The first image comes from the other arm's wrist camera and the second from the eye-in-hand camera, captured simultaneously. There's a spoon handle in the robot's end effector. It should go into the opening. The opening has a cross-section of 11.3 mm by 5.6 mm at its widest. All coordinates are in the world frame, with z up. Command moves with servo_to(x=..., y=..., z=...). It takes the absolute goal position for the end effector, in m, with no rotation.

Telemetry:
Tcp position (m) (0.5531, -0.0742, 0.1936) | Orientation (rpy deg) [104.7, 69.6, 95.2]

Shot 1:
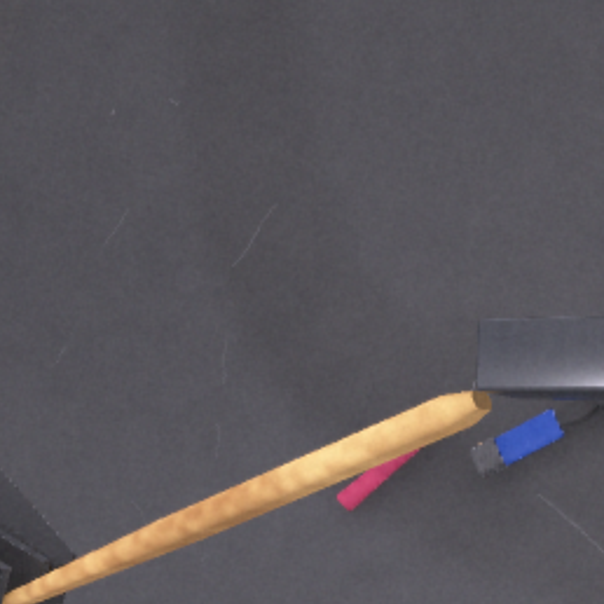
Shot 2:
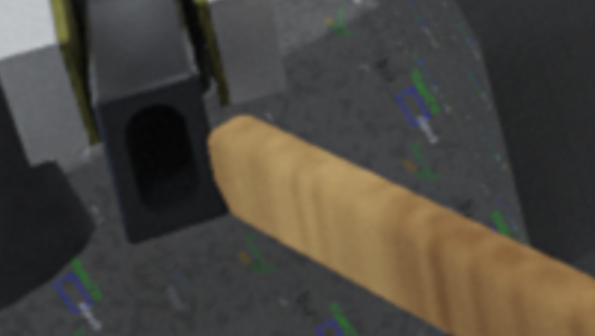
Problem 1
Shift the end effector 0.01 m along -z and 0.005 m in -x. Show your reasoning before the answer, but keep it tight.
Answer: Now at (0.5531, -0.0742, 0.1936)
Move by (-0.0050, 0.0000, -0.0100)
x: 0.5531 - 0.0050 = 0.5481
y: -0.0742 + 0.0000 = -0.0742
z: 0.1936 - 0.0100 = 0.1836
So: servo_to(x=0.5481, y=-0.0742, z=0.1836)
